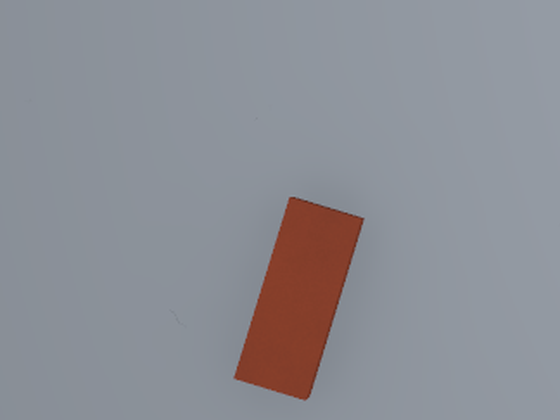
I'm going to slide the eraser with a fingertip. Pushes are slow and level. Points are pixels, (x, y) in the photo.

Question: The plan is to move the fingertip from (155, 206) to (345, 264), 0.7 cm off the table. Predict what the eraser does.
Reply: It slides, and turns clockwise by about 60° (seen from above).
